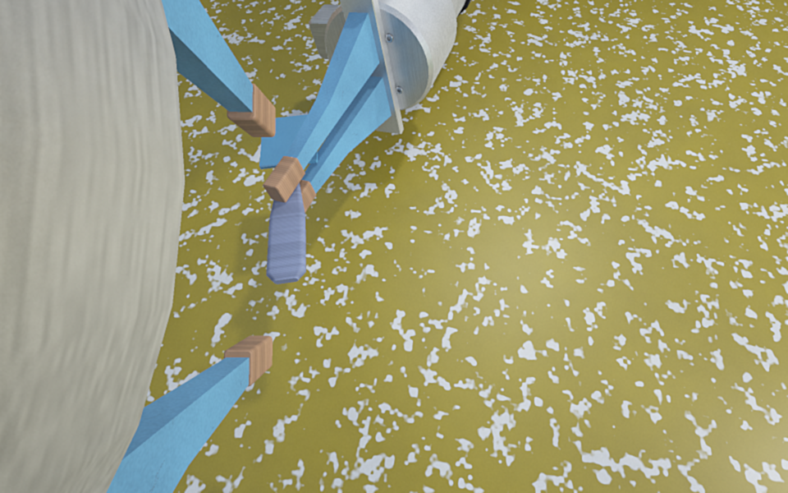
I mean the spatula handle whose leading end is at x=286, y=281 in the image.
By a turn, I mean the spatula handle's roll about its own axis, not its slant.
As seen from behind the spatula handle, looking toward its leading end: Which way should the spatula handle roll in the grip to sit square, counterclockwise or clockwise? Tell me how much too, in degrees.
clockwise, 8.7°
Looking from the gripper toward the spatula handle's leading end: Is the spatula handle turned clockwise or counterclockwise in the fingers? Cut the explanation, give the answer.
counterclockwise
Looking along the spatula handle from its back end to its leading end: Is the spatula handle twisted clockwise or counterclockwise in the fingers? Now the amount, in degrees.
counterclockwise, 8.7°
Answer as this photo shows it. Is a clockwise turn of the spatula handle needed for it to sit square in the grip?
no
